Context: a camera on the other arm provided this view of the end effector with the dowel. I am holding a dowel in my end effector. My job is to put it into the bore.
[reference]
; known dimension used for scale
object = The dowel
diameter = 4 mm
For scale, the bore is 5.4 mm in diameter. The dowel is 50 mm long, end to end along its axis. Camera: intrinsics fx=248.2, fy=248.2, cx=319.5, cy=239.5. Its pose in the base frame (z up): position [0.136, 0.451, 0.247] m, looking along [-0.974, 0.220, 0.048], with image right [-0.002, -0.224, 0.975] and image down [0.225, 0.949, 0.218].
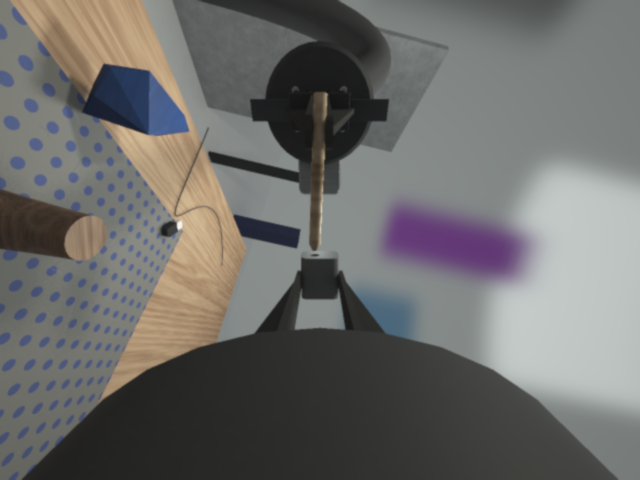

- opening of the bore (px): [314, 255]
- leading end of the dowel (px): [314, 250]
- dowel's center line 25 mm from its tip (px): [317, 178]
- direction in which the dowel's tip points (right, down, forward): [-0.04, 0.96, 0.27]
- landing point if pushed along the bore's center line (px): [314, 296]

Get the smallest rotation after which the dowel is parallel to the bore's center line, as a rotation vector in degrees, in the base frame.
[3, 1, -4]

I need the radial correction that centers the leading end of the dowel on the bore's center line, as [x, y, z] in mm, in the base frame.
[-59.4, 1.9, -1.2]

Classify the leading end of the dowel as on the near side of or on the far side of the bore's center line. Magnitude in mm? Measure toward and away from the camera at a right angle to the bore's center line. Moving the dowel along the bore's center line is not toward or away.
Unclear from this view: probably between 63.0 mm to the near side and 52.0 mm to the near side. A closer look or another angle would help.

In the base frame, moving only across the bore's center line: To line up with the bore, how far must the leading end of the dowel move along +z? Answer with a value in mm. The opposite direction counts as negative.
-1.2

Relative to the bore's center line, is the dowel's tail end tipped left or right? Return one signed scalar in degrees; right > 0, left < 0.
2
